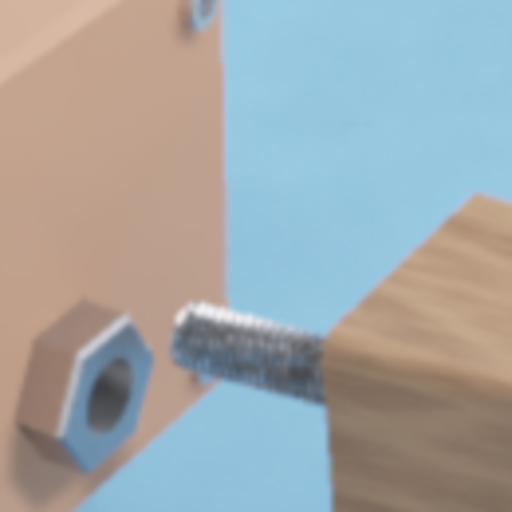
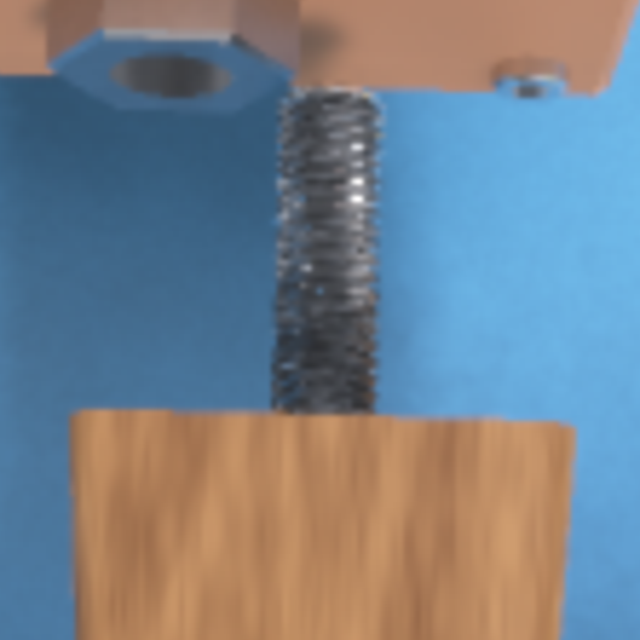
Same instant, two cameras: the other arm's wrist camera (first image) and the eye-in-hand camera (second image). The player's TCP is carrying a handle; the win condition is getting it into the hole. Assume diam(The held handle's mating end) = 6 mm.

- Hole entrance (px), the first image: (109, 396)
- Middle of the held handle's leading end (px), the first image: (186, 335)
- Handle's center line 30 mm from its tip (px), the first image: (494, 415)
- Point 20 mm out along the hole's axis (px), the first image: (307, 468)
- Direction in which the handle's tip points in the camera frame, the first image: [-0.78, -0.31, 0.53]
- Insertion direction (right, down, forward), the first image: [-0.79, -0.37, 0.49]
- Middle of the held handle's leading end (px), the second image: (331, 103)
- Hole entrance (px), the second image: (171, 76)
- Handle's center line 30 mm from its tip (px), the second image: (317, 625)
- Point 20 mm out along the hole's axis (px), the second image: (153, 418)
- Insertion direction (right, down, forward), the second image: [0.04, -0.97, 0.23]
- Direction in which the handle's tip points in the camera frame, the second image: [0.03, -0.95, 0.30]
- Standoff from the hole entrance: 0.002 m
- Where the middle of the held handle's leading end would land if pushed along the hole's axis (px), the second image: (332, 72)
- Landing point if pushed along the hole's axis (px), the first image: (169, 329)
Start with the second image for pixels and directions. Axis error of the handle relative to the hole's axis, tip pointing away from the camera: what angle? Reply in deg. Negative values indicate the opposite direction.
4
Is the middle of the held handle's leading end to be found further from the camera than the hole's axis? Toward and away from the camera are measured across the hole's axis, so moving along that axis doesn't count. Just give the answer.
No
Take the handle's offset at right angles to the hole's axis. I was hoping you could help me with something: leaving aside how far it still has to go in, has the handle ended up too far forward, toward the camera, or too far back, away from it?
forward
